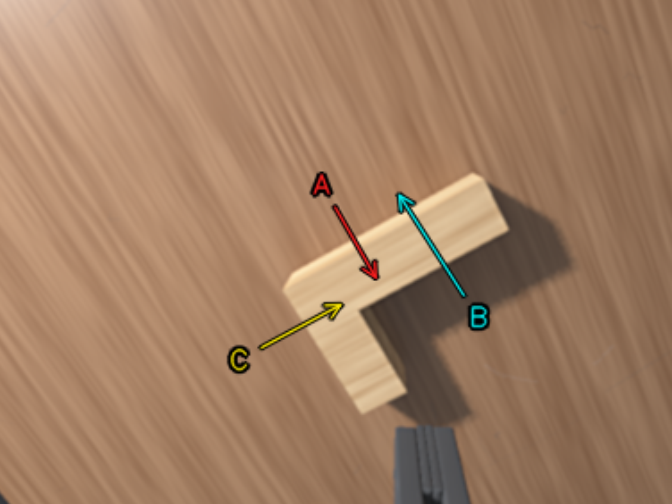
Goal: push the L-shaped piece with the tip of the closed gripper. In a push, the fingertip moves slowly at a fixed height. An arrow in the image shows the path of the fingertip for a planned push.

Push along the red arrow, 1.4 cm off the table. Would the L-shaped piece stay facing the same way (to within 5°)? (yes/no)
yes
